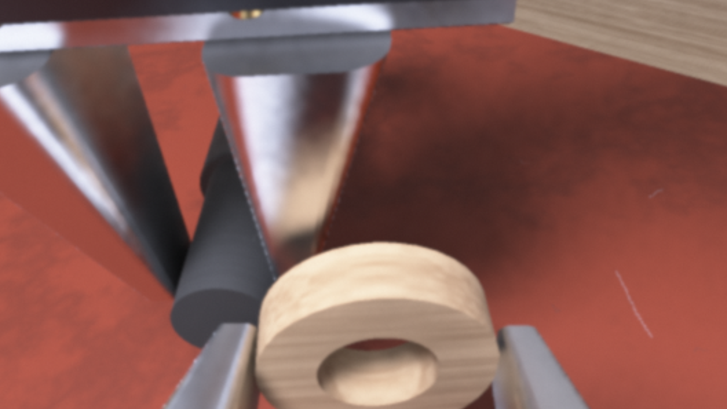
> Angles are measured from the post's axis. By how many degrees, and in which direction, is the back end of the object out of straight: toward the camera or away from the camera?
2°, away from the camera
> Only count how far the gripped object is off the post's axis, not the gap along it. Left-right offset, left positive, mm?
-29.4 mm
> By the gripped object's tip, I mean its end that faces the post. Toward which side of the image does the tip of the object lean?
Left
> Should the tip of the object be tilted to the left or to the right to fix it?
The tip should be tilted to the right.
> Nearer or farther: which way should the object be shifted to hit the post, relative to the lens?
Farther
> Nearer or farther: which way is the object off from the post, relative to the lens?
Nearer
